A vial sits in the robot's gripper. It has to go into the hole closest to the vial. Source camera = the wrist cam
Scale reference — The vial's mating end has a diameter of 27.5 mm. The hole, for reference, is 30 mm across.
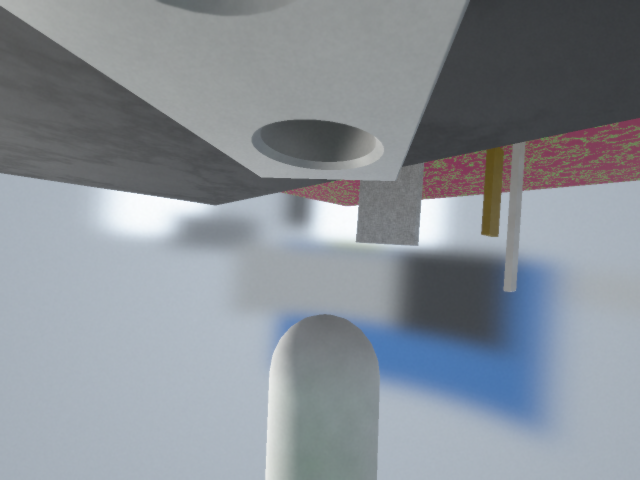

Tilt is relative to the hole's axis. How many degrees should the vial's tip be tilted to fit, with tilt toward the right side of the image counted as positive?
2°

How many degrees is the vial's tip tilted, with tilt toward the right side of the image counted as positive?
-2°

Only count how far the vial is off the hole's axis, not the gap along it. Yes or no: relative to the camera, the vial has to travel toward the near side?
No

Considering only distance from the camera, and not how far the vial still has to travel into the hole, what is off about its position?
It is too close to the camera

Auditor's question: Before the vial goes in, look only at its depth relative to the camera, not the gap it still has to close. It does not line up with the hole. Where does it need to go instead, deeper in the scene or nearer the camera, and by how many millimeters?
Deeper in the scene, 1.5 mm

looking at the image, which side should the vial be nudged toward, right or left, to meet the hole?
left

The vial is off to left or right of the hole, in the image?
Right

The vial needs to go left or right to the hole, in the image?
Left
